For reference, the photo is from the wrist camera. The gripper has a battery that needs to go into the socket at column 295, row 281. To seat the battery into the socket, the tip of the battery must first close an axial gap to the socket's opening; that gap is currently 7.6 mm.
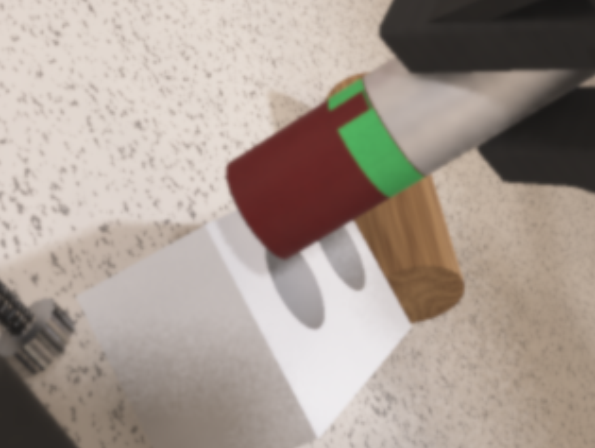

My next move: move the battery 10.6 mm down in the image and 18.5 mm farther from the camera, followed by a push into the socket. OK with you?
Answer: Not yet. Tilt the battery's rear end 3° down in the image and 6° closer to the camera, pivoting on its leading end. Then make that move, and slide it straight in.
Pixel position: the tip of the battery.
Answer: [256, 211]
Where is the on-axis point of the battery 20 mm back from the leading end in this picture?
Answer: [390, 128]
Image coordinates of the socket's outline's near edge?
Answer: [277, 292]
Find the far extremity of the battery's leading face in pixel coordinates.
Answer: [271, 206]
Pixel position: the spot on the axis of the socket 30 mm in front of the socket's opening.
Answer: [481, 186]
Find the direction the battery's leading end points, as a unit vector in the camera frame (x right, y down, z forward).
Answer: [-0.80, 0.53, 0.28]
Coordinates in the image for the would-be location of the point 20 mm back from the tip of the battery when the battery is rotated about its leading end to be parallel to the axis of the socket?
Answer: [391, 137]
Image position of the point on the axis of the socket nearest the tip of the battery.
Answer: [340, 258]
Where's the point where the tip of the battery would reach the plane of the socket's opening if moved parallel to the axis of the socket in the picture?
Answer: [209, 237]
